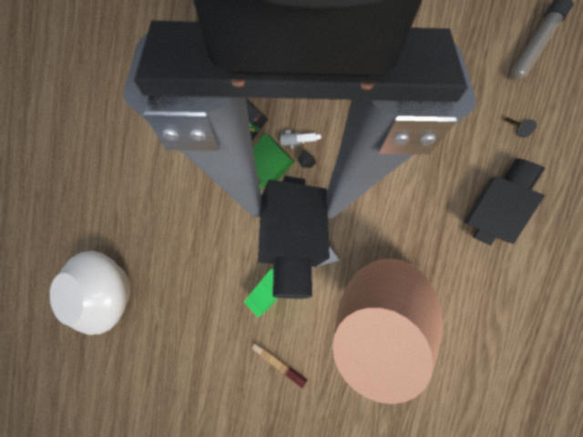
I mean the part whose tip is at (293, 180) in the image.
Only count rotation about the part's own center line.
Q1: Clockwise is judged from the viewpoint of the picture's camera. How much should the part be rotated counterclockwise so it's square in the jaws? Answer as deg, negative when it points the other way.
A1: +15
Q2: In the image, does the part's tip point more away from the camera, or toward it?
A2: Away
